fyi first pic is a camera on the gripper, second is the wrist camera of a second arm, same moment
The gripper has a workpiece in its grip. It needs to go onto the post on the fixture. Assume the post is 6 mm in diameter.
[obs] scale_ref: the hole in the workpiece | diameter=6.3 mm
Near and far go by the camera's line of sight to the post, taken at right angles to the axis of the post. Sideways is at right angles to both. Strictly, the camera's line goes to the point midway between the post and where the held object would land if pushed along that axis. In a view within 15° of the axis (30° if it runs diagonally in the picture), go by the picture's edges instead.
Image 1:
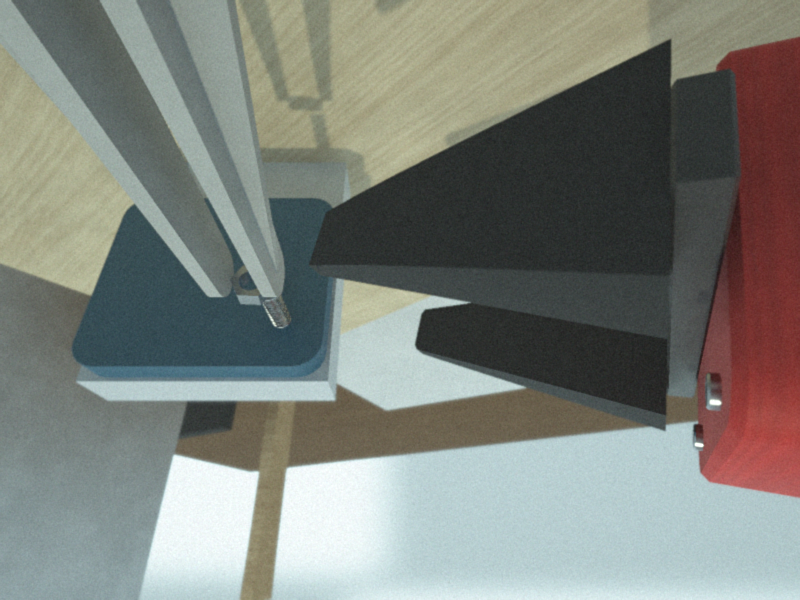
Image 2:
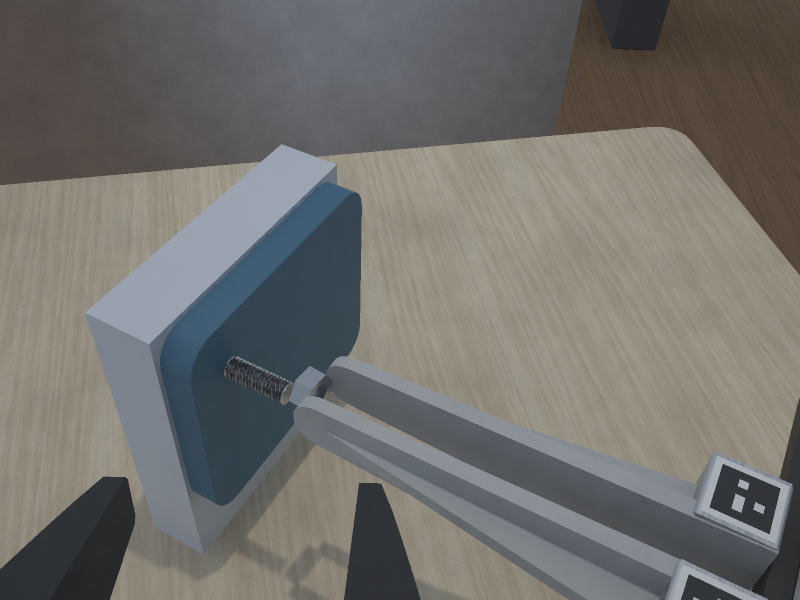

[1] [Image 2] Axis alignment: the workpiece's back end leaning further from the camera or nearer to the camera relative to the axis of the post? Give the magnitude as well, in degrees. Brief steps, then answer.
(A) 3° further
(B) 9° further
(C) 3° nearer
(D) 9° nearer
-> If it were straight, the workpiece would be seen about 68° from end-on
It's seen about 65° from end-on
Its back end leans 68 - 65 = 3° nearer to the camera, so its leading end points further from the camera
So: C
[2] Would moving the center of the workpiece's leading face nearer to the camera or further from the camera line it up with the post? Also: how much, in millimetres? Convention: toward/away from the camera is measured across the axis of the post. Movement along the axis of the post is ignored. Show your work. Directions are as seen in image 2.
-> Image 2: leading end at (302,385), post at (288,394)
Image 1: leading end at (253,290), post at (268,292)
Let g be the gap along the axis, d the offset away from image 2's camera, and s the offset downward in image 2
s ≈ -3.3 mm
In image 2 it looks 2.1 mm out along the axis: 0.93 g + 0.38 d = 2.1
In image 1 it looks 2.1 mm out along the axis: 0.57 g + 0.82 d + 0.06 s = 2.1
Solving: g = 1.6 mm, d = 1.7 mm
So: 1.7 mm nearer
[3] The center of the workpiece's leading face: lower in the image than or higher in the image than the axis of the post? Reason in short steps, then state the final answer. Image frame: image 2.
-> Leading end at (302,385), post at (288,394)
Gap along the axis ≈ 1.6 mm
Pushed straight on, it lands at (297,382)
Its miss has a component of 13.9 px toward the top of the picture
Scale that way ≈ 4.19 px/mm
Offset = 13.9 / 4.19 = 3.3 mm
So: Higher
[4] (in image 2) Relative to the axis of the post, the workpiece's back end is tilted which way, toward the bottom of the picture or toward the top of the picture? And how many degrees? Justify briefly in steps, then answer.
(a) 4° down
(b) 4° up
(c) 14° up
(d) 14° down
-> Leading end at (302,385)
10 mm back along its center line: (335,404)
If it were straight, that would be at (337,402)
The difference has a component of 3.1 px toward the bottom of the picture
At about 4.25 px/mm, that's 3.1 / 4.25 = 0.7 mm
Its back end leans asin(0.7 / 10) = 4° that way, so its leading end points toward the top of the picture
So: a
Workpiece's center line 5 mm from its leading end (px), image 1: (250,280)
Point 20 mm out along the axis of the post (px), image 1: (248,249)
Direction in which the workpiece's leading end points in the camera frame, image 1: [-0.09, 0.50, 0.86]
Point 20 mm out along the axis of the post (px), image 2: (360,428)
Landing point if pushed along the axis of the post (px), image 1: (255,293)
